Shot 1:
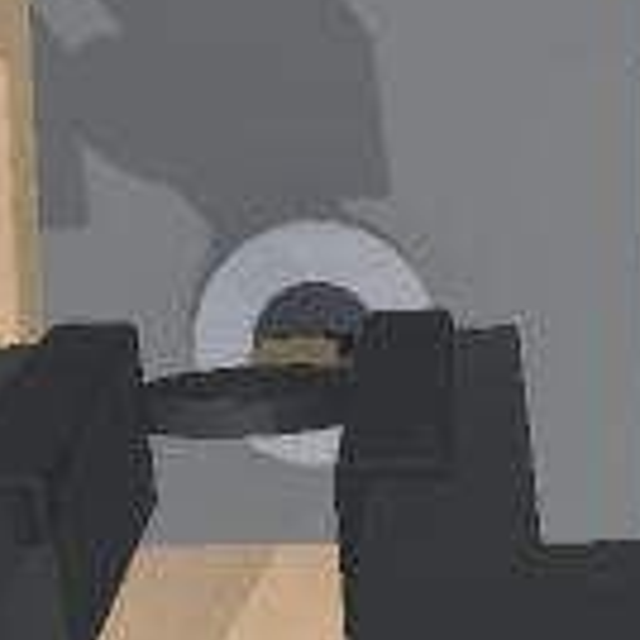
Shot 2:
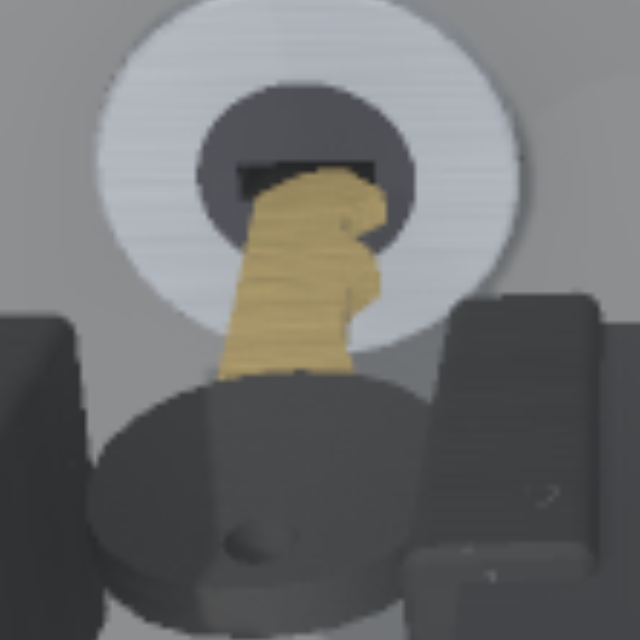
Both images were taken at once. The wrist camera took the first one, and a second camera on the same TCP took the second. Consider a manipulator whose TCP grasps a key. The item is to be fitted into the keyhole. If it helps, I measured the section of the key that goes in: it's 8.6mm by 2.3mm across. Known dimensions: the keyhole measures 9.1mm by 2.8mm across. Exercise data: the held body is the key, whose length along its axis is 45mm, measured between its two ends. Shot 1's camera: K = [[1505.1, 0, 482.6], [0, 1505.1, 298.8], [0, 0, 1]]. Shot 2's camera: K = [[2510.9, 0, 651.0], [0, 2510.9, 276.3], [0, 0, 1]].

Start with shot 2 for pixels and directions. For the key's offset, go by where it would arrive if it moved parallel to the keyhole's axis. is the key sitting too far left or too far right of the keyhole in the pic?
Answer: too far right
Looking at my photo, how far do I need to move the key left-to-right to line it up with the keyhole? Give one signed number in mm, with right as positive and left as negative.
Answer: -1.4 mm
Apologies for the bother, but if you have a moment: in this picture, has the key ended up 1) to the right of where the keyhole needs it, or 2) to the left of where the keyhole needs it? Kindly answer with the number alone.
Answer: 1
